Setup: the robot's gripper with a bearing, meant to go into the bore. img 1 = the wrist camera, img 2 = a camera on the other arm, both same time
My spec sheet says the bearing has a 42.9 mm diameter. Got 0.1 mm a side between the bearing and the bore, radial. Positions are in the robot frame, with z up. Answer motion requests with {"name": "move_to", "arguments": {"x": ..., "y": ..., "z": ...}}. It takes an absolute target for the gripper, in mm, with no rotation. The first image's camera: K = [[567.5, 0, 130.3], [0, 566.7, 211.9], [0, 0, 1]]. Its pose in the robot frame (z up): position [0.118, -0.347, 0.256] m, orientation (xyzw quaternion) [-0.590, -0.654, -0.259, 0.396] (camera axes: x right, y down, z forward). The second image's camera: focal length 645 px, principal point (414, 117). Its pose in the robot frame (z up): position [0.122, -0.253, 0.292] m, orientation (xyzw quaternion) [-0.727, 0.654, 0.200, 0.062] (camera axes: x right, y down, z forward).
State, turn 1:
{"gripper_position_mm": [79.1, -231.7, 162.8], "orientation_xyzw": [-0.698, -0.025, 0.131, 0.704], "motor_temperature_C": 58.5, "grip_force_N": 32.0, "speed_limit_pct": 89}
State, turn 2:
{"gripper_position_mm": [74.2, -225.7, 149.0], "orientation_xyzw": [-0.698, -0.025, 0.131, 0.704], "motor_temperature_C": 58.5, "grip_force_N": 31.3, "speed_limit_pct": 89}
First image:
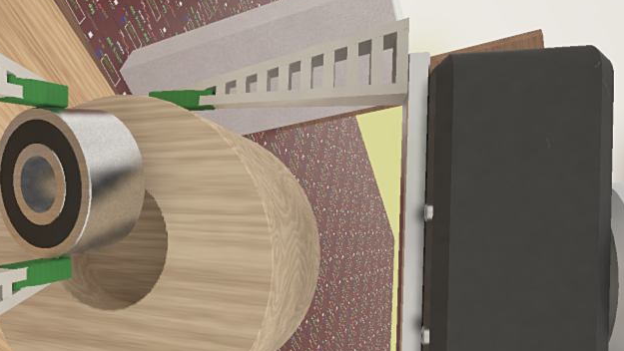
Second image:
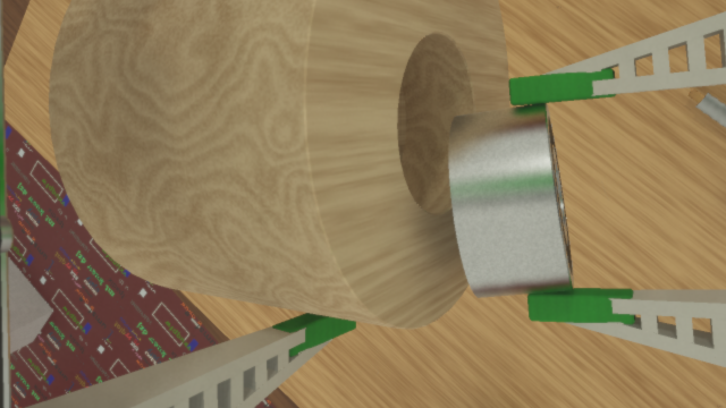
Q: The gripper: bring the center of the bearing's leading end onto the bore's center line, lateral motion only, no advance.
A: {"name": "move_to", "arguments": {"x": 93.4, "y": -222.9, "z": 147.3}}

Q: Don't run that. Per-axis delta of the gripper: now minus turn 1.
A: [-4.9, 6.0, -13.8]

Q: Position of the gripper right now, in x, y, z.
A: [74.2, -225.7, 149.0]

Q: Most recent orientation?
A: [-0.698, -0.025, 0.131, 0.704]

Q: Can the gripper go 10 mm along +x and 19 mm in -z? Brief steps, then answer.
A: Now at [74.2, -225.7, 149.0]
Move by [10.0, 0.0, -19.0]
x: 74.2 + 10.0 = 84.2
y: -225.7 + 0.0 = -225.7
z: 149.0 - 19.0 = 130.0
Answer: {"name": "move_to", "arguments": {"x": 84.2, "y": -225.7, "z": 130.0}}
